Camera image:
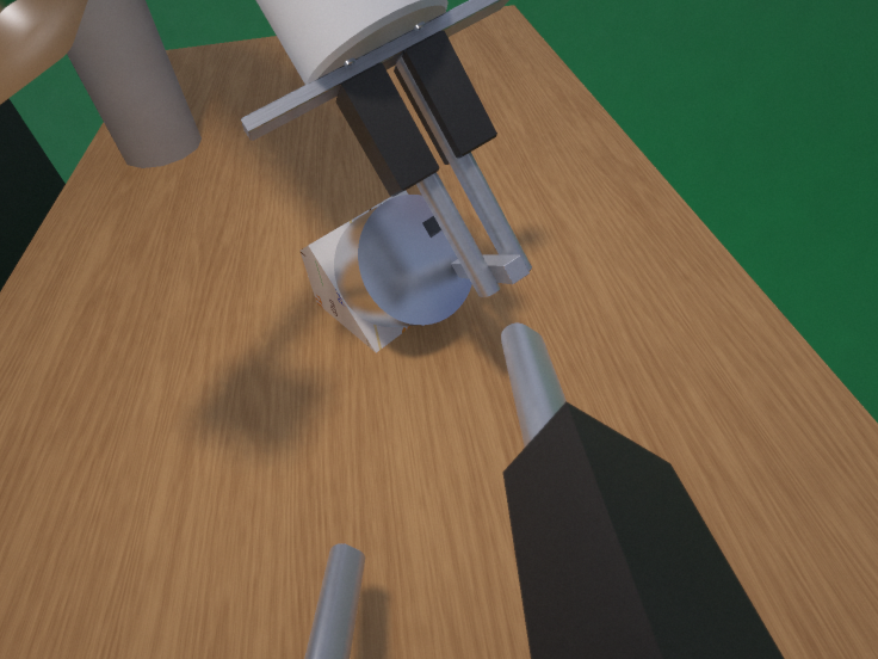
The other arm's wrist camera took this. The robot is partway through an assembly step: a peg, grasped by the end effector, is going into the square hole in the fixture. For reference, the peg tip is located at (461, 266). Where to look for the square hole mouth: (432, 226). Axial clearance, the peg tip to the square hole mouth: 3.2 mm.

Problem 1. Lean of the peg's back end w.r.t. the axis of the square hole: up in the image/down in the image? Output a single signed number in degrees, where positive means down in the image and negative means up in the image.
5

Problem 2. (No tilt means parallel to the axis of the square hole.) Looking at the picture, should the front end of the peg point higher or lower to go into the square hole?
lower

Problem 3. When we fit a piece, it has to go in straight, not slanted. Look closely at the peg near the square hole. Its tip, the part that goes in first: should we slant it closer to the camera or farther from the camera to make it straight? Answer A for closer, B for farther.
A

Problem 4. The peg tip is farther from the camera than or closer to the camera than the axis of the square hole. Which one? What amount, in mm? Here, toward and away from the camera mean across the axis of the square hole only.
8.2 mm farther

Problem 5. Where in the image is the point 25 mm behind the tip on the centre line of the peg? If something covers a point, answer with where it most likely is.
(477, 267)

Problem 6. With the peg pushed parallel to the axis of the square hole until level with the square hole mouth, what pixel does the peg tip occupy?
(458, 267)

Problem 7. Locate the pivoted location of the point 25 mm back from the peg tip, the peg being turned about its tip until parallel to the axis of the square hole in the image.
(486, 259)

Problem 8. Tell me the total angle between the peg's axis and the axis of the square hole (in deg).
16
